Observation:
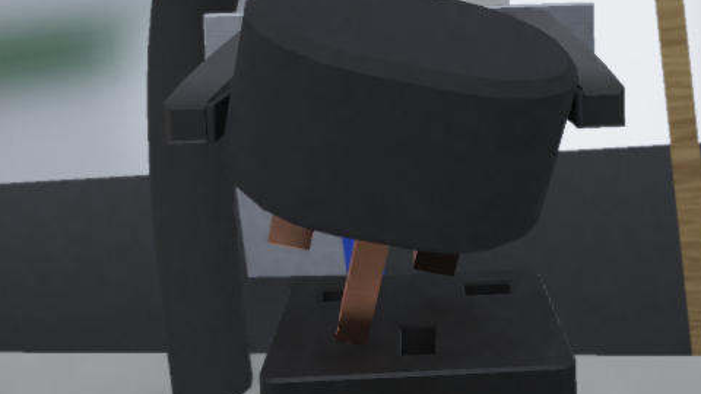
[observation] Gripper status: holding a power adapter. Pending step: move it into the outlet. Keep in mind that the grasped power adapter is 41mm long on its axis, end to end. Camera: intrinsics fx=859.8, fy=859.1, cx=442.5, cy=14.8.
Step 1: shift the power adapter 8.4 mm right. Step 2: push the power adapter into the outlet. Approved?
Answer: Not yet. Swing the power adapter's rear end 13° left and 14° to the far side, pivoting on its leading end. Then make that move, and push it straight in.

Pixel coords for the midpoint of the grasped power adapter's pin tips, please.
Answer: (357, 292)

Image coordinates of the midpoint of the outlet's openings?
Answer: (417, 315)

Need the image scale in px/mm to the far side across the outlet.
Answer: 2.9

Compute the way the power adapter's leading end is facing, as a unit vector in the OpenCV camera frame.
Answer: [-0.21, 0.94, 0.28]

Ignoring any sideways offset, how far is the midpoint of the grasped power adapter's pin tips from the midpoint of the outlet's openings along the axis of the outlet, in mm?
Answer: 3.9 mm

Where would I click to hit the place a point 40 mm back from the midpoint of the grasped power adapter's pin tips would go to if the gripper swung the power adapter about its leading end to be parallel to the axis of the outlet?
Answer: (347, 9)

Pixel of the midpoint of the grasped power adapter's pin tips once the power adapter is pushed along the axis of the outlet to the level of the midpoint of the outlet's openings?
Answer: (358, 319)

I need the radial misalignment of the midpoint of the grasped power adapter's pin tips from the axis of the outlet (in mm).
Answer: 8.4 mm
